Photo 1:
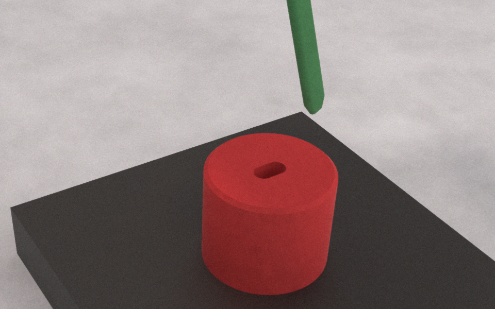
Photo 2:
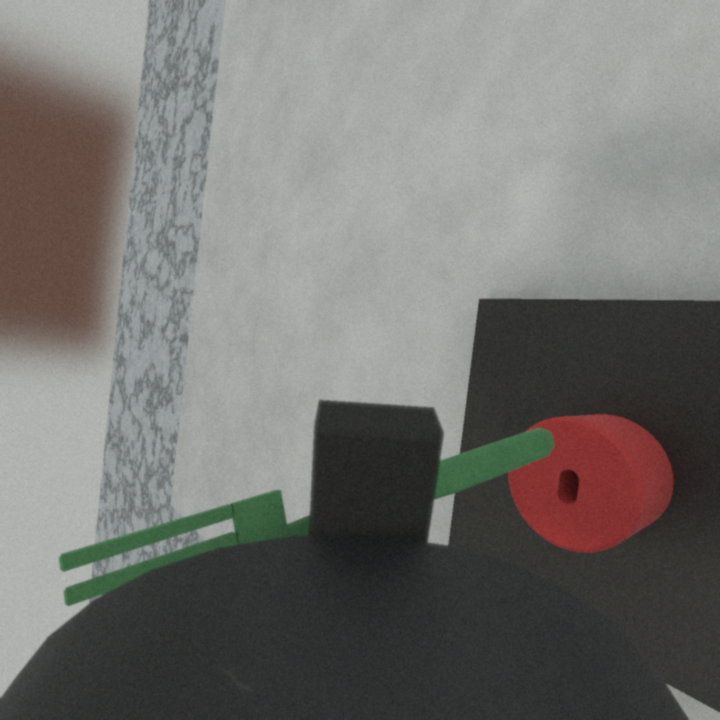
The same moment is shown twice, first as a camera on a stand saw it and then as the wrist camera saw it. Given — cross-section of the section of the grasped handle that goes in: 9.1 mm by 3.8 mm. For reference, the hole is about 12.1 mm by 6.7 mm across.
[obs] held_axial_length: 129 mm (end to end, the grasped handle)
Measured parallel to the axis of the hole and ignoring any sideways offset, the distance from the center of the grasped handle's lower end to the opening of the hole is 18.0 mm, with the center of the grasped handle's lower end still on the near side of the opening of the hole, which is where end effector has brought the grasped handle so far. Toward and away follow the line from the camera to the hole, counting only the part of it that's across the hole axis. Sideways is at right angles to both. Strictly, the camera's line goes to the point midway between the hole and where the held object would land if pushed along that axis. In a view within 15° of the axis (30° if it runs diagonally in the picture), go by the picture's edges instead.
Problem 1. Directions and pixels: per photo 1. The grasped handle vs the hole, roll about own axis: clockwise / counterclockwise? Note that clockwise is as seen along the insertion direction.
counterclockwise
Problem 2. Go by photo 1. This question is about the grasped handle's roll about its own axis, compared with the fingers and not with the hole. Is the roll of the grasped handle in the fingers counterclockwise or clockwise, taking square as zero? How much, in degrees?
counterclockwise, 27°
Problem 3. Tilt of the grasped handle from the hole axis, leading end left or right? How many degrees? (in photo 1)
right, 13°
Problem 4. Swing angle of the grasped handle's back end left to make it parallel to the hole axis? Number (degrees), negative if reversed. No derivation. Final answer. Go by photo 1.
-13
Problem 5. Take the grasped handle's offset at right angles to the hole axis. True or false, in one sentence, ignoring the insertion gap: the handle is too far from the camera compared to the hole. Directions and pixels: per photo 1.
True, it is too far from the camera.
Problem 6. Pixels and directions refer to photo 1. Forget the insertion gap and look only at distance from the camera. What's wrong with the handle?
Too far from the camera.
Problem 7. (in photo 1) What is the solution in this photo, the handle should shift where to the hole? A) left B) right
A
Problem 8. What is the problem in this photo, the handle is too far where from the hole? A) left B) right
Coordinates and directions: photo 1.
B
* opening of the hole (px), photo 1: (269, 170)
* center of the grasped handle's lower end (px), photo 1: (315, 110)
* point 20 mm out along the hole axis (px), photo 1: (273, 119)
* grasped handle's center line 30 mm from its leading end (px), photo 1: (303, 29)
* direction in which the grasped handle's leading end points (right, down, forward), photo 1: [0.18, 0.81, 0.57]
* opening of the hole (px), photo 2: (568, 486)
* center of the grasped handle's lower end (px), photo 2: (549, 439)
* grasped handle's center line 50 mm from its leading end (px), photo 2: (433, 481)
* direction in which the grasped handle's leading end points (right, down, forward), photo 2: [0.82, -0.12, 0.56]
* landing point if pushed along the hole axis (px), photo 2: (573, 436)
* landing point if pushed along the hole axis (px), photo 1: (310, 154)
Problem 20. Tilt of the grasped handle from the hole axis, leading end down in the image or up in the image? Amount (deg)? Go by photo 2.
up, 6°
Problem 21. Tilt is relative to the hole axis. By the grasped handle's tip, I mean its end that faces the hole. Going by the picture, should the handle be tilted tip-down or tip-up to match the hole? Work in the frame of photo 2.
tip-down
